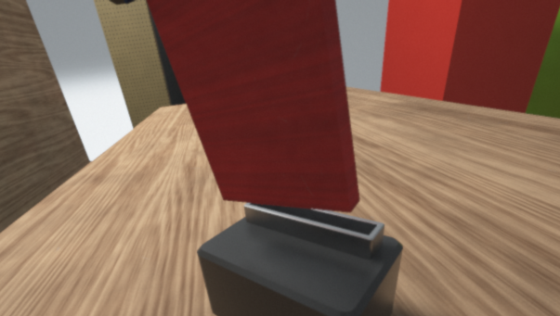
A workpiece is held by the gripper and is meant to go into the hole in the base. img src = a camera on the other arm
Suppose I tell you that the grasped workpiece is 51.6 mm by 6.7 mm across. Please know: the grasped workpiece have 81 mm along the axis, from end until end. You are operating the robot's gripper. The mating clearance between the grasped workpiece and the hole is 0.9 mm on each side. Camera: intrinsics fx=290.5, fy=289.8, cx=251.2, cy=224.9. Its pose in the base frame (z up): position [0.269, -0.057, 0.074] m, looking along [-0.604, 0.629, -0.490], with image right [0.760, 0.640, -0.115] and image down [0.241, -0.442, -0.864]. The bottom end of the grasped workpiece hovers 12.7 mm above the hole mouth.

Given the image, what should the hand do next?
Tilt the workpiece's back end 10 deg to the right, pivoting on its tip. Shift the workpiece 8.7 mm to the right and 14.3 mm further from the camera. Then push it straight in.

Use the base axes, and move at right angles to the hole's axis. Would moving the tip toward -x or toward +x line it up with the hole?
-x

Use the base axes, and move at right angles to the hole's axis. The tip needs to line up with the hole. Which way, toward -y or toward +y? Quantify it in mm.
+y, 16.8 mm

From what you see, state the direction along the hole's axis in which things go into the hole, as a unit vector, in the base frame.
[0.00, 0.00, -1.00]

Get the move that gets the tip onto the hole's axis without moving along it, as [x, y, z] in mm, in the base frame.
[-0.8, 16.8, 0.0]
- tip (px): x=281, y=200
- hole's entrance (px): x=305, y=212
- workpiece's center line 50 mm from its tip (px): x=235, y=33
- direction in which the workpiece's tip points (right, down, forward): [0.29, 0.83, 0.49]
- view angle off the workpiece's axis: 64 deg
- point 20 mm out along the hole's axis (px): x=304, y=164
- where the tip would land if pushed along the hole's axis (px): x=283, y=232
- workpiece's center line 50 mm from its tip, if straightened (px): x=269, y=25
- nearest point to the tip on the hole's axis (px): x=305, y=183
